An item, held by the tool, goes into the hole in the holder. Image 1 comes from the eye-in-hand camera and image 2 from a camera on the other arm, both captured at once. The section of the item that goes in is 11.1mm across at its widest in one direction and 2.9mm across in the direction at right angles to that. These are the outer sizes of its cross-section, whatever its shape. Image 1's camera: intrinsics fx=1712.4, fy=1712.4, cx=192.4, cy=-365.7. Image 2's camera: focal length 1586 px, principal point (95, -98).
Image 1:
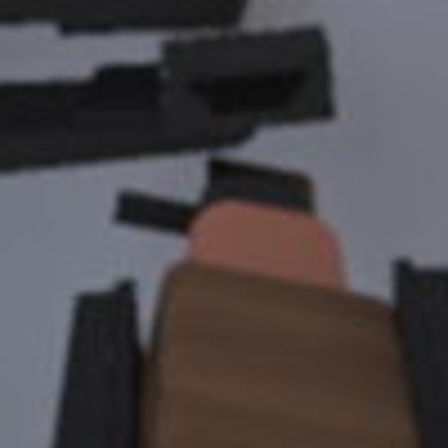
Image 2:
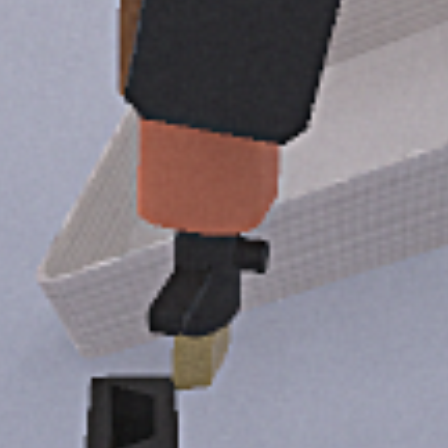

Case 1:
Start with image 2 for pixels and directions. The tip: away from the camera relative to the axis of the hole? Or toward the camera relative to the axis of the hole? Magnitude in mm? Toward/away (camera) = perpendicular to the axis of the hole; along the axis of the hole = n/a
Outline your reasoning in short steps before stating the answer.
Image 2: tip at (204, 368), hole at (131, 416)
Image 1: tip at (255, 174), hole at (249, 93)
Let g be the gap along the axis, d the offset away from image 2's camera, and s the offset to the right in image 2
s ≈ 6.7 mm
In image 2 it looks 3.8 mm out along the axis: 0.9 g + 0.44 d - 0.01 s = 3.8
In image 1 it looks -1.2 mm across the axis (right is positive): 0.99 d - 0.12 s = -1.2
Solving: g = 4.5 mm, d = -0.4 mm
Final answer: toward, 0.4 mm

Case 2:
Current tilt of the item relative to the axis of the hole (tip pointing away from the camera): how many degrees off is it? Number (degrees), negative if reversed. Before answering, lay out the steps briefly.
Tip at (204, 368)
20 mm back along its center line: (210, 154)
If it were straight, that would be at (196, 150)
The difference has a component of 4.0 px toward the camera
At about 3.54 px/mm, that's 4.0 / 3.54 = 1.1 mm
Its back end leans asin(1.1 / 20) = 3° that way, so its tip points away from the camera
Final answer: 3

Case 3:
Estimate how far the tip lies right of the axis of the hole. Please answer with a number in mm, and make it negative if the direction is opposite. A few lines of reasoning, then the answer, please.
Tip at (204, 368), hole at (131, 416)
Gap along the axis ≈ 4.5 mm
Pushed straight in, it lands at (206, 416)
Its miss has a component of 74.9 px right
Scale that way ≈ 11.24 px/mm
Offset = 74.9 / 11.24 = 6.7 mm
Final answer: 6.7

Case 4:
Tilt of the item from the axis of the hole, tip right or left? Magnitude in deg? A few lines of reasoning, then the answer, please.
Tip at (204, 368)
20 mm back along its center line: (210, 154)
If it were straight, that would be at (196, 150)
The difference has a component of 13.7 px right
At about 11.61 px/mm, that's 13.7 / 11.61 = 1.2 mm
Its back end leans asin(1.2 / 20) = 3° that way, so its tip points left
Final answer: left, 3°

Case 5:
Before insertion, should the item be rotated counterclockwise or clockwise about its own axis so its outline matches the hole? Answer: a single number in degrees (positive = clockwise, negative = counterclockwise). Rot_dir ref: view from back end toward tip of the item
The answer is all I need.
-16
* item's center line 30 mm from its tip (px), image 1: (269, 355)
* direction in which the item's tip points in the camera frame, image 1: [0.00, -0.19, 0.98]
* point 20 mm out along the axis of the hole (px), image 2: (121, 201)
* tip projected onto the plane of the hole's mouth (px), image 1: (251, 155)

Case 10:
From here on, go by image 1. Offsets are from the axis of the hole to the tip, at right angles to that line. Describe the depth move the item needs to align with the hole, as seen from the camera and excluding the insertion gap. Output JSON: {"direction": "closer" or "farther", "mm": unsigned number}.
{"direction": "closer", "mm": 6.6}

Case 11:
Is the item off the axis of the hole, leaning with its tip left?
no
